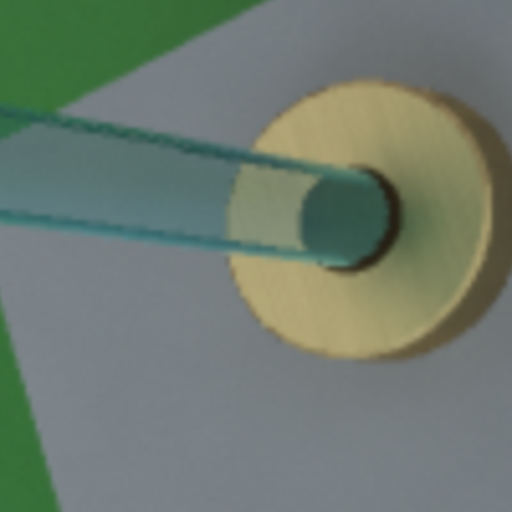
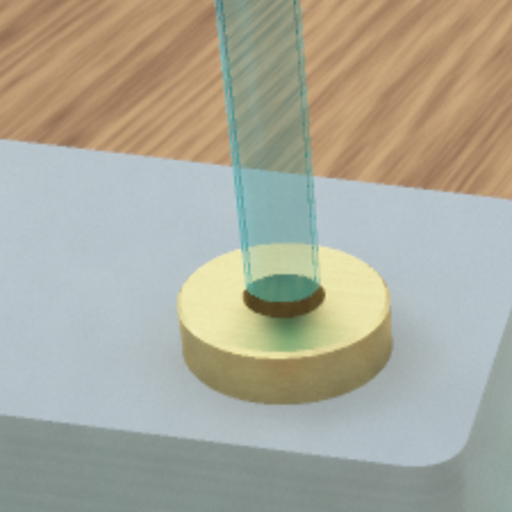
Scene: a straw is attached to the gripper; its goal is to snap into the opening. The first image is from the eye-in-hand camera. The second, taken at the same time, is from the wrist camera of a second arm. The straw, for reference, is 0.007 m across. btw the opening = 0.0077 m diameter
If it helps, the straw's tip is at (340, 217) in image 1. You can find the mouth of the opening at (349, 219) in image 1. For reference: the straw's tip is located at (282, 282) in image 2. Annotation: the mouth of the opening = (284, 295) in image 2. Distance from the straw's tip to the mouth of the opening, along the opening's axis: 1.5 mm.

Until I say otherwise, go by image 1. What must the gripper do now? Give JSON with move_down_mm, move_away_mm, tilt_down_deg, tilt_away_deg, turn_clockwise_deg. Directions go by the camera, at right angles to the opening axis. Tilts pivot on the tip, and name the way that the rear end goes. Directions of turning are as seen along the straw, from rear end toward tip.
{"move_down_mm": 0.1, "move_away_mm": 0.0, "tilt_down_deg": 0, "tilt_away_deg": 0, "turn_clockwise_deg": 0}
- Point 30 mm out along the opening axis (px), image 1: (116, 184)
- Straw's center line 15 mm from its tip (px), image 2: (269, 129)
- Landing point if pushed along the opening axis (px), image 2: (284, 295)
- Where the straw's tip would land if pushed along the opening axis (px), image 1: (350, 218)

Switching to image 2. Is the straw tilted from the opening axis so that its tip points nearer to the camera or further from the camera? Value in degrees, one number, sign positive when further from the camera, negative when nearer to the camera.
0
